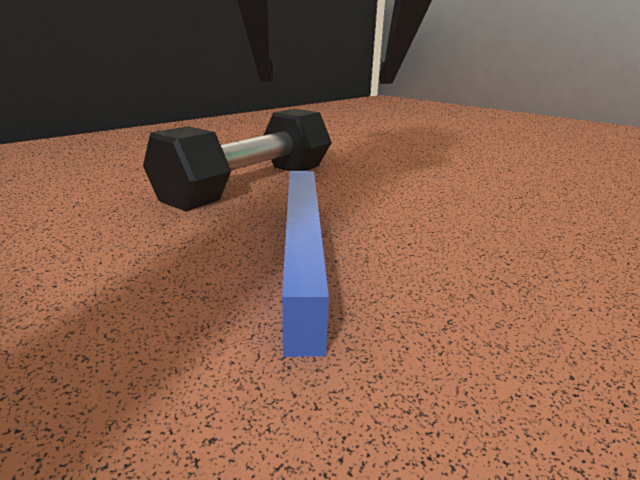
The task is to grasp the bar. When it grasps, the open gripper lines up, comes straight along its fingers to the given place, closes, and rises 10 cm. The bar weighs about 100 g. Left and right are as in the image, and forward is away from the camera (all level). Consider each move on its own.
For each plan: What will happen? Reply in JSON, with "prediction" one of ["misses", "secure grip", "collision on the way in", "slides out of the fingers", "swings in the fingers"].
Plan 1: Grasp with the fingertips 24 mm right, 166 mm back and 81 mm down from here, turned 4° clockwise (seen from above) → {"prediction": "collision on the way in"}
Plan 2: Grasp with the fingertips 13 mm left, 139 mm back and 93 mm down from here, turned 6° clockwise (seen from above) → {"prediction": "secure grip"}
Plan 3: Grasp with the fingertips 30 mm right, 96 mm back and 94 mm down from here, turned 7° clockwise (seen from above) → {"prediction": "collision on the way in"}
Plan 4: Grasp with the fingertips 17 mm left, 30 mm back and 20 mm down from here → {"prediction": "misses"}
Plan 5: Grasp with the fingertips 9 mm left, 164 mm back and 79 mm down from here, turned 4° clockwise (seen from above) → {"prediction": "secure grip"}
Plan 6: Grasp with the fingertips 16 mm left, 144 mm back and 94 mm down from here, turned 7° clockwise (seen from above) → {"prediction": "secure grip"}
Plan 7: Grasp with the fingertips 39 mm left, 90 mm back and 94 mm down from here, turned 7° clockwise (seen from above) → {"prediction": "secure grip"}
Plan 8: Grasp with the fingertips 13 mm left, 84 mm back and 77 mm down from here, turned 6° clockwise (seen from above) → {"prediction": "secure grip"}
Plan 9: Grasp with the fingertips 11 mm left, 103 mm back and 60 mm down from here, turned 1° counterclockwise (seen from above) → {"prediction": "misses"}
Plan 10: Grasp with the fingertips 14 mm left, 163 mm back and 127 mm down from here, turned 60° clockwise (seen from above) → {"prediction": "collision on the way in"}
